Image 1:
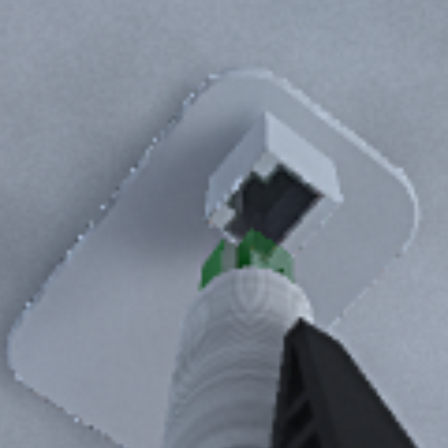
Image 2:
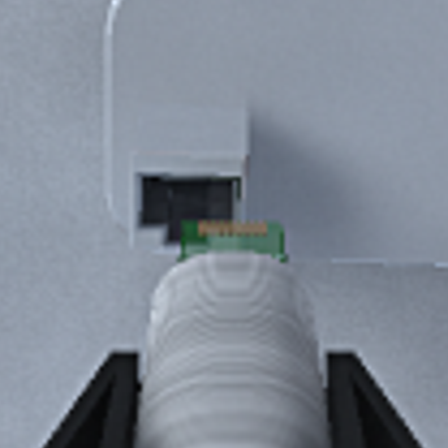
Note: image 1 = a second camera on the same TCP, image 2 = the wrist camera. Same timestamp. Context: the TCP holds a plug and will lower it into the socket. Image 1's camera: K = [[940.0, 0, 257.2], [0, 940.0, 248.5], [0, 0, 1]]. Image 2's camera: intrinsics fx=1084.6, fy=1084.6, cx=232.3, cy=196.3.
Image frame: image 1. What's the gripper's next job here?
Twist the plug 2.7° clockwise, as seen from its tail end. Move the plug 4 mm right and 4 mm toward the camera. Then guide it straight in.

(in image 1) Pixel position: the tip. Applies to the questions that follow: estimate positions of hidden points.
[246, 272]

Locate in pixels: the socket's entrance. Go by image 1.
[273, 212]

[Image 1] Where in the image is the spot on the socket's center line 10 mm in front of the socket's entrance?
[274, 241]

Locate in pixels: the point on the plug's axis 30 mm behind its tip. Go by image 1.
[243, 396]

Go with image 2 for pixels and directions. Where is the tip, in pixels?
[232, 245]

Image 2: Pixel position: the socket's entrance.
[188, 203]

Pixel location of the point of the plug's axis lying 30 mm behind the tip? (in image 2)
[232, 393]

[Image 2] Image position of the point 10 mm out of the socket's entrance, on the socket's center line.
[184, 239]

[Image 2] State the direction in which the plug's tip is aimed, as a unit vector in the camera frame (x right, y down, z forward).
[0.00, -0.42, 0.91]

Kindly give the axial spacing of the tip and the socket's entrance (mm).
11 mm

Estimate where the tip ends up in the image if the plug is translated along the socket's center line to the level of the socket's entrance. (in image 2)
[232, 206]

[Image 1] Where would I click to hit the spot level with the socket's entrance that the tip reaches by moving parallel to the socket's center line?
[247, 239]

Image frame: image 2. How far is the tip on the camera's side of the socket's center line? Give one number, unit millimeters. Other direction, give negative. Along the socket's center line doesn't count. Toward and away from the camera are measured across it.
0
